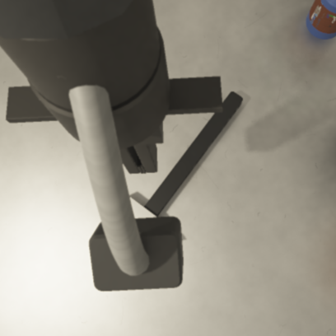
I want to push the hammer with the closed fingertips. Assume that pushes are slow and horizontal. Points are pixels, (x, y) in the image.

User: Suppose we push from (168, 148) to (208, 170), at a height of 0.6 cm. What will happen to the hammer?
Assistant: It slides, and turns clockwise by about 30° (seen from above).
